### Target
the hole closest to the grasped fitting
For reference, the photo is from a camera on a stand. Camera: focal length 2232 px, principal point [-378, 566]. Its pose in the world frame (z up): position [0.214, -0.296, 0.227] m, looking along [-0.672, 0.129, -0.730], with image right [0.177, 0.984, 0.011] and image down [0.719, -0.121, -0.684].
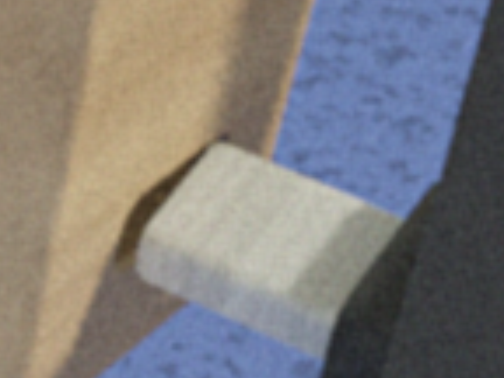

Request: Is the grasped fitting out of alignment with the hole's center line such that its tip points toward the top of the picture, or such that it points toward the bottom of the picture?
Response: down
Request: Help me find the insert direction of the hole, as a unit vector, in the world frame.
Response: [-0.81, -0.59, 0.00]
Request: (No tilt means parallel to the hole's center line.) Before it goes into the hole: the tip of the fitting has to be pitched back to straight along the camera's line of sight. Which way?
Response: Away from the lens
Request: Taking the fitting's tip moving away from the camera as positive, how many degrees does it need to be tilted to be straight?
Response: 4°
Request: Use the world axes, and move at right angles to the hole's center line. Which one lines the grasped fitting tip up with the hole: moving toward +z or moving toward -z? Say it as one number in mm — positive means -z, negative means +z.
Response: 1
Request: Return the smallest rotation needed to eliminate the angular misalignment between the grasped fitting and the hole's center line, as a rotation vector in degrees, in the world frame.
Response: [0, 0, -5]
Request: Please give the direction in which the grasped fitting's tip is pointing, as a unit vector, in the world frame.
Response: [-0.75, -0.66, 0.00]
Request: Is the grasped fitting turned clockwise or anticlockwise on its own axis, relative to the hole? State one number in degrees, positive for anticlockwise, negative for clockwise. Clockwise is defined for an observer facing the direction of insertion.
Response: 12
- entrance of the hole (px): [172, 203]
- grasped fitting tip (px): [178, 208]
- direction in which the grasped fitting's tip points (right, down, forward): [-0.78, -0.46, 0.42]
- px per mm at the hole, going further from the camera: 3.6
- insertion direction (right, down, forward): [-0.72, -0.51, 0.47]
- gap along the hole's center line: 2 mm
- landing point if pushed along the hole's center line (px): [163, 201]
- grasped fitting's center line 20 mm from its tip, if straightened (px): [356, 301]
